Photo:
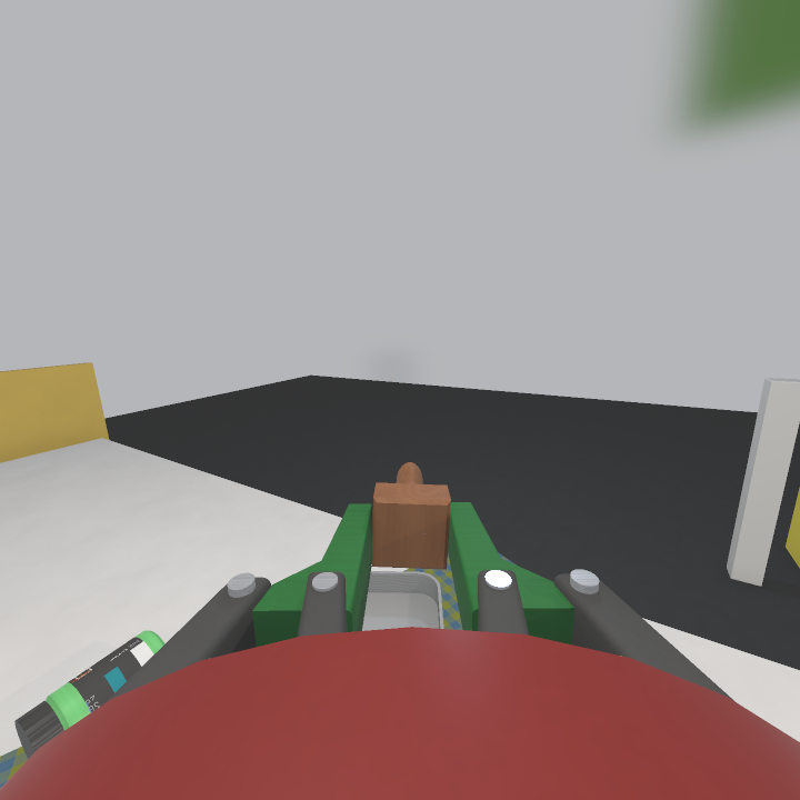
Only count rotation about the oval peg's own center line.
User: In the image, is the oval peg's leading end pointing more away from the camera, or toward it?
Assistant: away
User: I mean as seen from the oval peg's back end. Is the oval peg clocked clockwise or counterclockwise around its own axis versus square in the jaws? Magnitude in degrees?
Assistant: clockwise, 3°
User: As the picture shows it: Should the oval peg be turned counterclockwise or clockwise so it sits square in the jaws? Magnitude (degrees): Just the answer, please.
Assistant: counterclockwise, 3°
